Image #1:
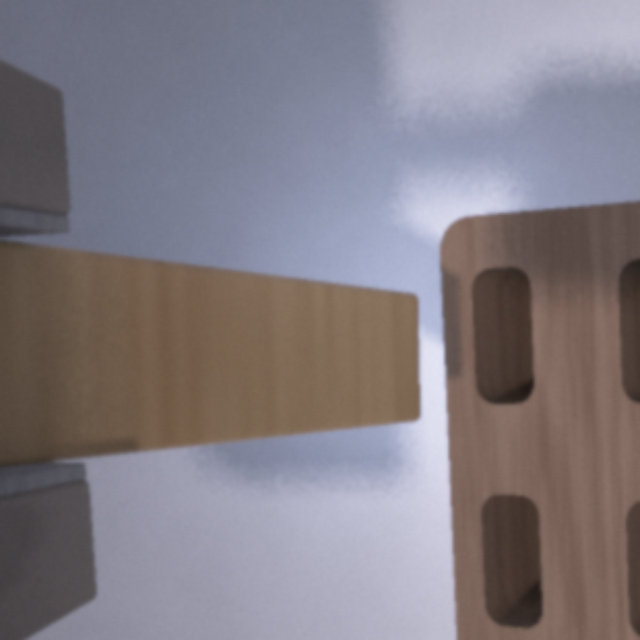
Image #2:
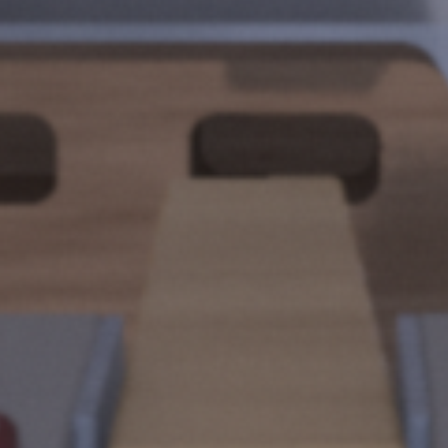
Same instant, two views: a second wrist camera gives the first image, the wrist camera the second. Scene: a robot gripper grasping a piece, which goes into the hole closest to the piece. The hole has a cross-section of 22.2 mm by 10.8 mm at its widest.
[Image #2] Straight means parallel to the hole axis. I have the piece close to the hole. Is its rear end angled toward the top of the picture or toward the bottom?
Bottom
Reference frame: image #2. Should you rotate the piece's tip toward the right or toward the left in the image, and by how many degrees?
Toward the right, 2°
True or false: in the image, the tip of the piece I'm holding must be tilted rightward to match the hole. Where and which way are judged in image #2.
True
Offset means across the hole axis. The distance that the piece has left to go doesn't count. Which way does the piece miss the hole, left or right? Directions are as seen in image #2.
left
